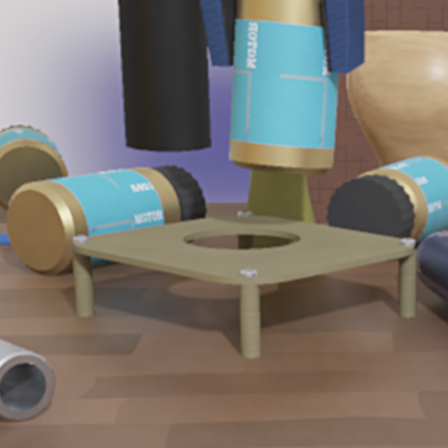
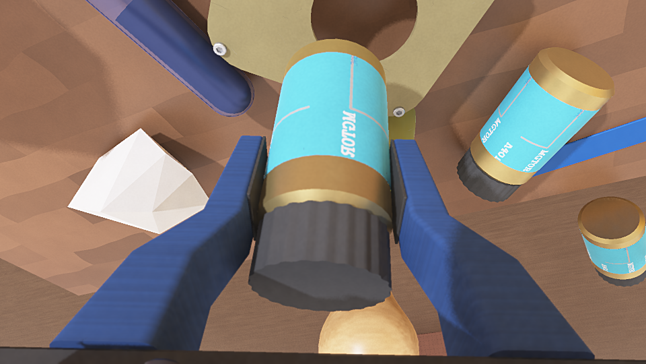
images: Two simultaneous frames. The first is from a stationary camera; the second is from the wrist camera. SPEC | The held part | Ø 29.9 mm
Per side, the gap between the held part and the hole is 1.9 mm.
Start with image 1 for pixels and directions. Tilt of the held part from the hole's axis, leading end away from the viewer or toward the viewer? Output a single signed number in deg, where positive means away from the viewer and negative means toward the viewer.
-4
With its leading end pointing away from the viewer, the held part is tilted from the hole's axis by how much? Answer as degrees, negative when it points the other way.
-4
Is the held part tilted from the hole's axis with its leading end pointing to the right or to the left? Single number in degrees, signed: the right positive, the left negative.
-5
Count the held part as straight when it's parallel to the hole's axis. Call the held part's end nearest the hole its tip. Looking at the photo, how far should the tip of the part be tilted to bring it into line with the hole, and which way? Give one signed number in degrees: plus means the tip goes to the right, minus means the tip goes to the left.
5°
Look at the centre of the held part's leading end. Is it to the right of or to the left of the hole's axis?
right
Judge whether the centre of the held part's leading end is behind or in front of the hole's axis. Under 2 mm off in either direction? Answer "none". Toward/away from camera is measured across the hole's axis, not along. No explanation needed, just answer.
behind
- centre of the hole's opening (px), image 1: (242, 238)
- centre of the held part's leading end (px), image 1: (281, 169)
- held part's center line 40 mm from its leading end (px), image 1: (288, 30)
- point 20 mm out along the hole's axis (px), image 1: (239, 170)
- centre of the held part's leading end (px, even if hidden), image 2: (335, 79)
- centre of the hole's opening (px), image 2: (363, 20)
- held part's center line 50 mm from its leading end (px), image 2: (324, 227)
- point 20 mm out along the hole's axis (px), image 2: (367, 53)
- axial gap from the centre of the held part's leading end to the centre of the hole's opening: 19.7 mm
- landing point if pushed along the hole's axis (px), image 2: (335, 45)
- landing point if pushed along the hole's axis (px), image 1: (282, 235)
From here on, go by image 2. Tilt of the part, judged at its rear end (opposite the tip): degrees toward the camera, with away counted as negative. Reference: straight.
-5°
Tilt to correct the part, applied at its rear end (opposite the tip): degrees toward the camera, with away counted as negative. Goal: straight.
5°
